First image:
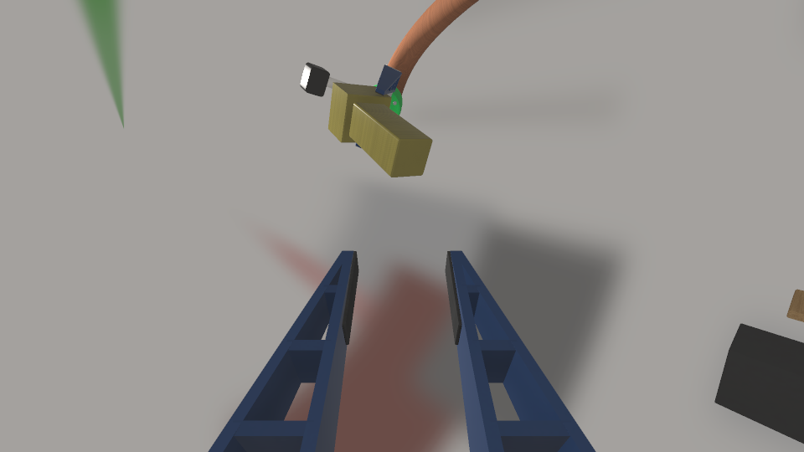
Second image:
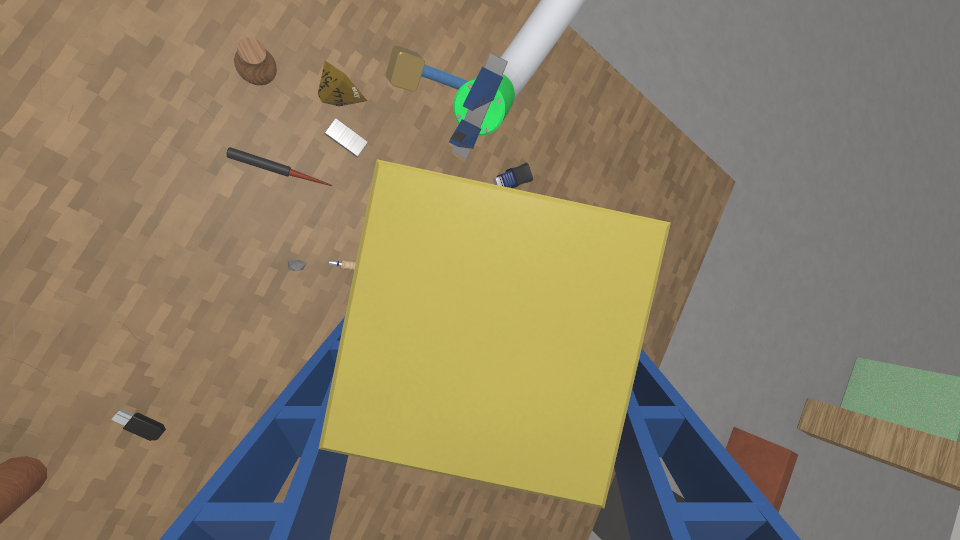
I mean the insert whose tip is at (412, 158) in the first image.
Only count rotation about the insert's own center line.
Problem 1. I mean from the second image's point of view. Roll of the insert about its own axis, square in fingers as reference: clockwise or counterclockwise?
Clockwise
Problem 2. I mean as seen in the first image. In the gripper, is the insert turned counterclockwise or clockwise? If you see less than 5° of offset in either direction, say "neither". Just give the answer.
Counterclockwise
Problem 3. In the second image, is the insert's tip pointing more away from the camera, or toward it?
Away
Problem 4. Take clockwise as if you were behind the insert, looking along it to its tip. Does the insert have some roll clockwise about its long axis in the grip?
Yes
